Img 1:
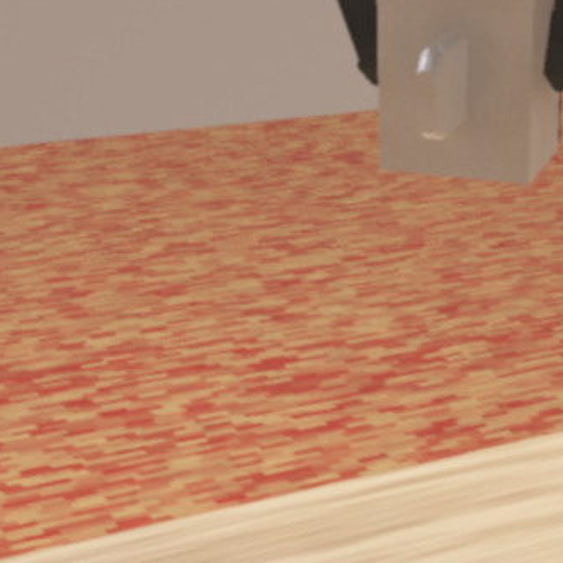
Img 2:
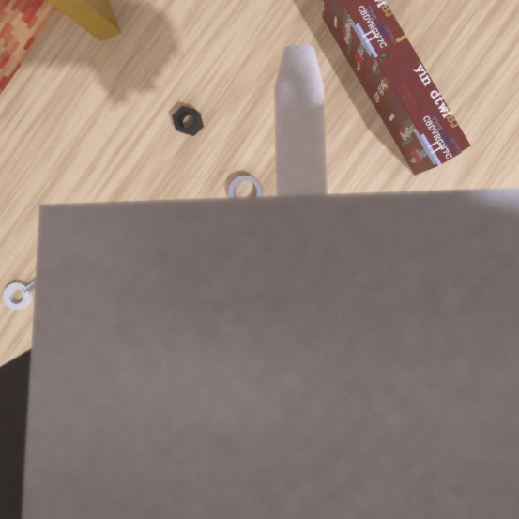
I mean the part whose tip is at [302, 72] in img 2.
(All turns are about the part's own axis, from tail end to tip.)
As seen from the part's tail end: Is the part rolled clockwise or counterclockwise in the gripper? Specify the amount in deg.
3° counterclockwise
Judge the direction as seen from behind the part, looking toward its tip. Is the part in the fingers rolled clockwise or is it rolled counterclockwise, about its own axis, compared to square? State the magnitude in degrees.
3° counterclockwise
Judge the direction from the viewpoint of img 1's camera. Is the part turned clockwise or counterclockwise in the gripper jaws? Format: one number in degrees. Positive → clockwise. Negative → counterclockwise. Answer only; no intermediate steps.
3
